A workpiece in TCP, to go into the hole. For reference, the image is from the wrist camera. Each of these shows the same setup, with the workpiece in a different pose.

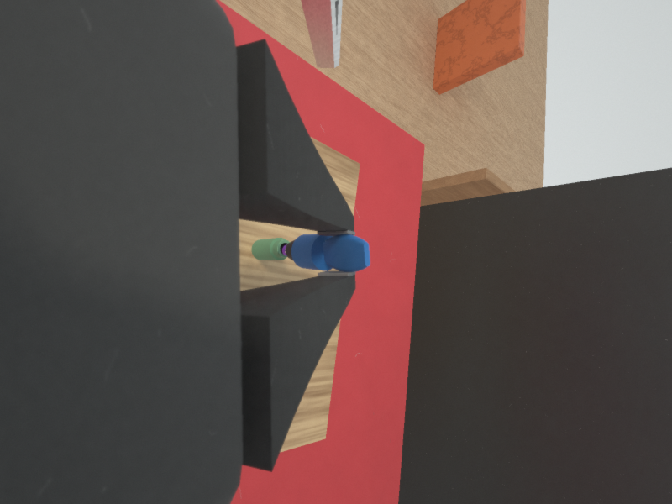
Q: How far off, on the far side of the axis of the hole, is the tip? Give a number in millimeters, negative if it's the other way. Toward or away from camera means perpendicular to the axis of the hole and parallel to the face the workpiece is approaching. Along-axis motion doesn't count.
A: -0.3
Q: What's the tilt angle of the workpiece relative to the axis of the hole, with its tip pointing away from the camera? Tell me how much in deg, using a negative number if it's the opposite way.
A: 0.0
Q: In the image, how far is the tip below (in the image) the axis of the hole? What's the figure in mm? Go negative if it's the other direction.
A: +1.3
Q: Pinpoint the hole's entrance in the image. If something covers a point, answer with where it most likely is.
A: (285, 248)

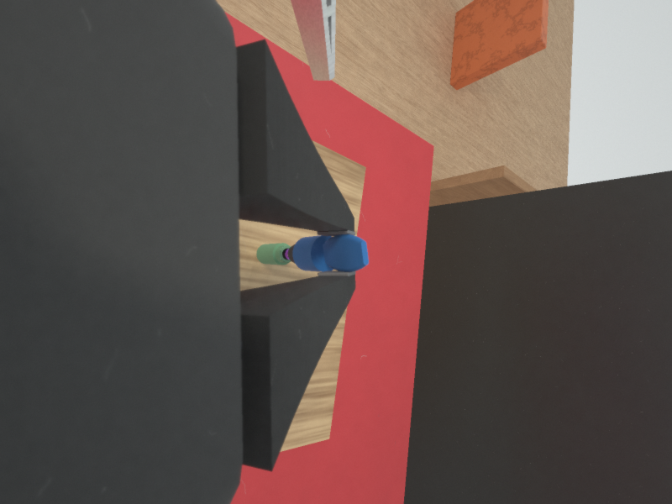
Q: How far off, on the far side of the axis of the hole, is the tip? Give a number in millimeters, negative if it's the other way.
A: -1.4
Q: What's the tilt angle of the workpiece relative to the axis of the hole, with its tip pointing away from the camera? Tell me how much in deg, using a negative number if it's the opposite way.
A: -0.3
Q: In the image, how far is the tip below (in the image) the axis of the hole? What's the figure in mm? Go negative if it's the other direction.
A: +0.1
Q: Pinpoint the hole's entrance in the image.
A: (287, 254)
